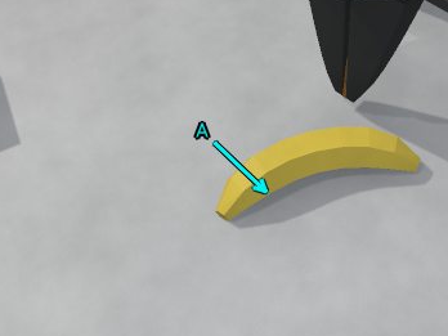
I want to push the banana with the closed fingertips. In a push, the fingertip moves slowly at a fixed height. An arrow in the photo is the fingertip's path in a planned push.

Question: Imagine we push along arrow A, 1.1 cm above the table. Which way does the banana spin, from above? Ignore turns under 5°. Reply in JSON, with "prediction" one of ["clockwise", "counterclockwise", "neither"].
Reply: {"prediction": "counterclockwise"}
